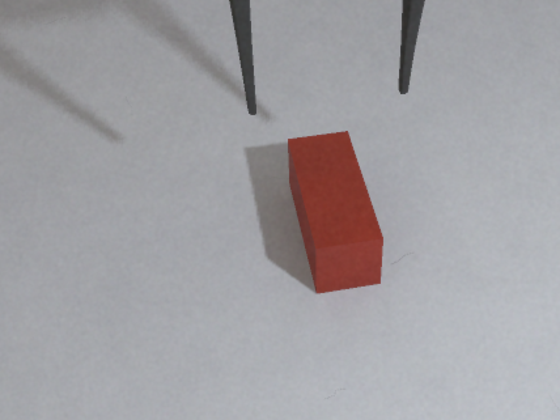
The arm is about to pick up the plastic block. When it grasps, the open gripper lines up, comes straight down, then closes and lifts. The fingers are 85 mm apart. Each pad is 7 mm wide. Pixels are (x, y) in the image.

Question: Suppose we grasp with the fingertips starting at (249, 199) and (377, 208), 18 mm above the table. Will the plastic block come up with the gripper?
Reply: Yes
